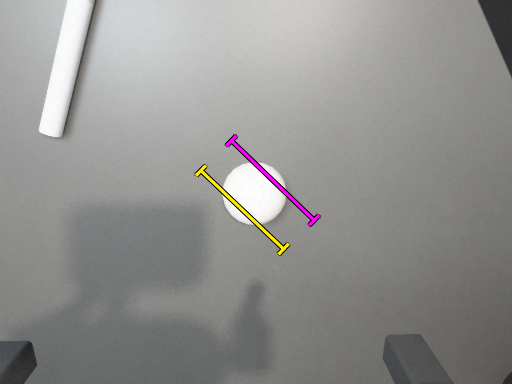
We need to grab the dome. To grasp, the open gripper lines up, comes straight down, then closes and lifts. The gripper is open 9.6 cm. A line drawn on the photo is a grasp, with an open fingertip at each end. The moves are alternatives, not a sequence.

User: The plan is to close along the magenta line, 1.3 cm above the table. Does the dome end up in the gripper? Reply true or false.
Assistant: false

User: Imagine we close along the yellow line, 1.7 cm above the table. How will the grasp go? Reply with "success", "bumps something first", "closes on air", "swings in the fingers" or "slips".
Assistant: slips
